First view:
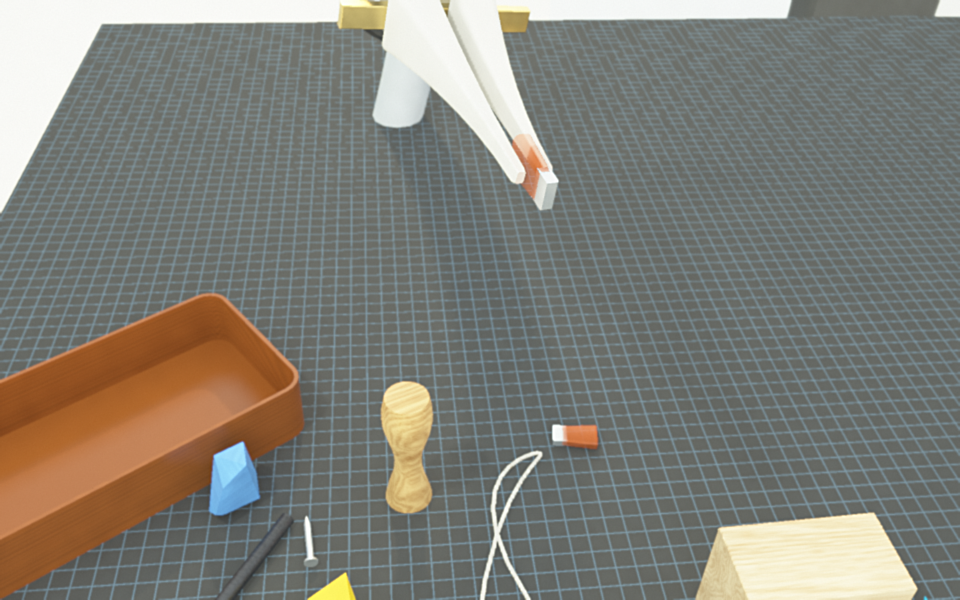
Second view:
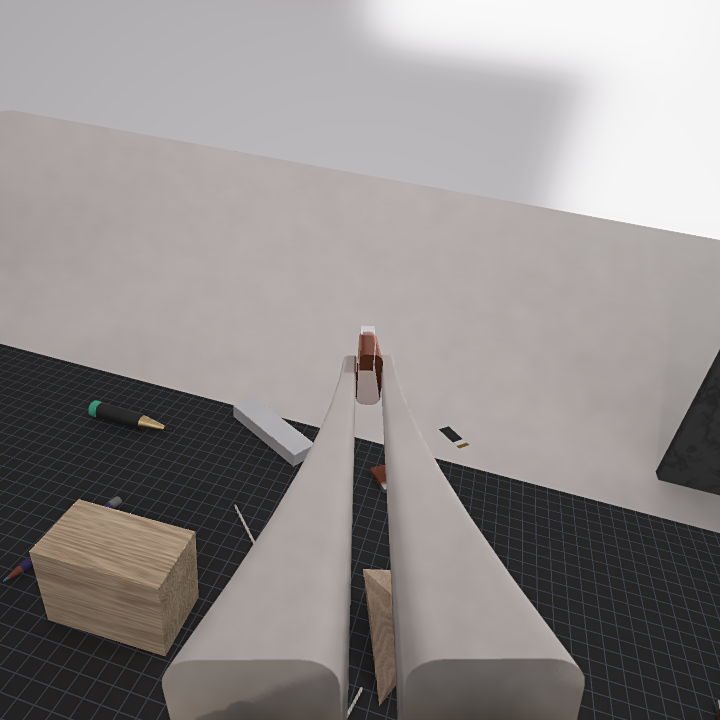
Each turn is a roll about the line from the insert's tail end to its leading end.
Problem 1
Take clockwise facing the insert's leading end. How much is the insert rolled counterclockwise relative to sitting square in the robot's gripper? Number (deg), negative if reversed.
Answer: 4
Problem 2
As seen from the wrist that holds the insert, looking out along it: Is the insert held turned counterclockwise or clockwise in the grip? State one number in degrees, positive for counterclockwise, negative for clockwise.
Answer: -4
